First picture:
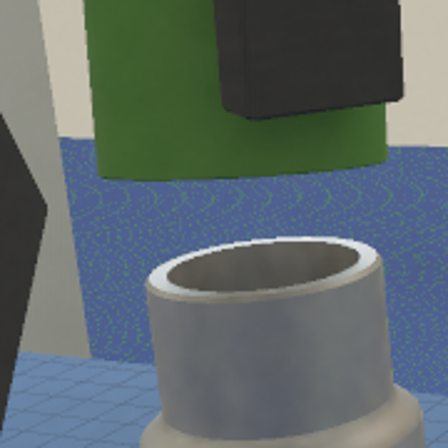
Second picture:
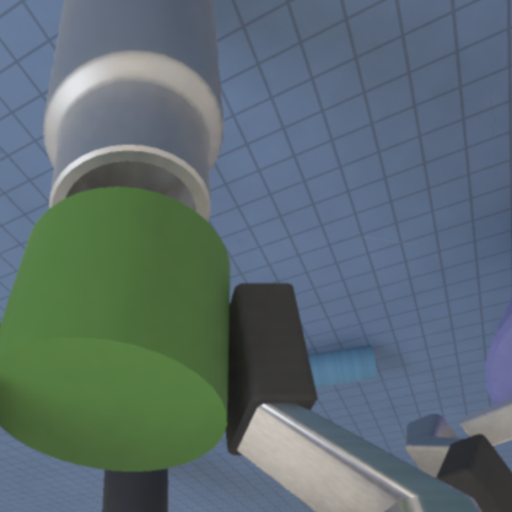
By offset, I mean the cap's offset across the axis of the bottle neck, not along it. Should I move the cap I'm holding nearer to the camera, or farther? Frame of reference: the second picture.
I should move it nearer.
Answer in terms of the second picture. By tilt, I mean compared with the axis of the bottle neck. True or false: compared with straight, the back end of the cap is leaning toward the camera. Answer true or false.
true
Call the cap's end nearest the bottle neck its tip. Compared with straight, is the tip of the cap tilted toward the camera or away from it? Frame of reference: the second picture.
The tip is tilted 5° away from the camera.
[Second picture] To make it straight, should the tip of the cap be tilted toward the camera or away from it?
The tip should be tilted 5° toward the camera.
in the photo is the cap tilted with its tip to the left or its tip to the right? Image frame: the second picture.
right
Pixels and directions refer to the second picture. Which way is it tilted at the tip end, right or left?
right
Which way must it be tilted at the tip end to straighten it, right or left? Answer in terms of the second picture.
left
